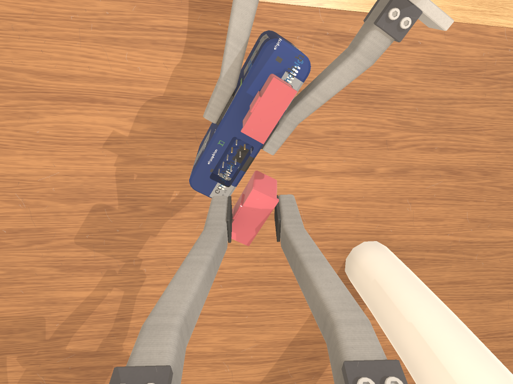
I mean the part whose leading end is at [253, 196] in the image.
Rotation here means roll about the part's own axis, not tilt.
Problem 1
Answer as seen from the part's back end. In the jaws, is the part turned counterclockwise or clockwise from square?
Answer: Clockwise
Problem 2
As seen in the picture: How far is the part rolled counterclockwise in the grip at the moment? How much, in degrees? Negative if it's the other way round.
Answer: -28
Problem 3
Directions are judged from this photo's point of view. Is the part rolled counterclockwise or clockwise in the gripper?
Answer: Clockwise
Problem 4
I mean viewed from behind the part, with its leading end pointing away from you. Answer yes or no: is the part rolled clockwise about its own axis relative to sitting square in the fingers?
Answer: Yes
